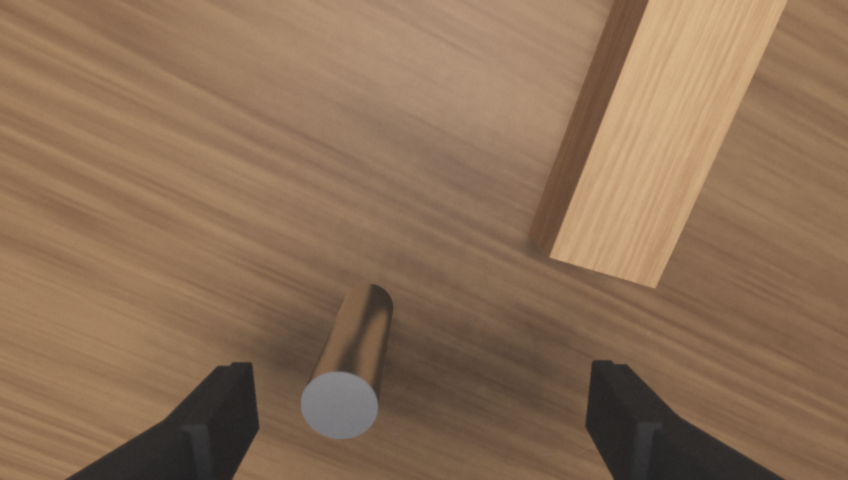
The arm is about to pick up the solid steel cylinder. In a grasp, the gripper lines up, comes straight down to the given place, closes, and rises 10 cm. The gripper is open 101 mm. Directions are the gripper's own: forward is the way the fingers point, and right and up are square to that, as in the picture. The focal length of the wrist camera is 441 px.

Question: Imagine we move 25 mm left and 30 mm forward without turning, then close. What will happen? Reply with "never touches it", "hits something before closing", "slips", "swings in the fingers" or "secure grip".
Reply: secure grip

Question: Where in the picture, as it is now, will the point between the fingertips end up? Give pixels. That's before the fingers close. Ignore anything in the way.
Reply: (356, 347)

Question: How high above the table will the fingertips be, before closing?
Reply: 51 mm

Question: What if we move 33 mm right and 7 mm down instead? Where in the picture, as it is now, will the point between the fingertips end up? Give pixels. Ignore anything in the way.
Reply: (530, 415)

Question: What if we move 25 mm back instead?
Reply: (422, 455)

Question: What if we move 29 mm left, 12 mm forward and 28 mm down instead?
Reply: (337, 445)

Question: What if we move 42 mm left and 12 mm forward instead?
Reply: (294, 373)
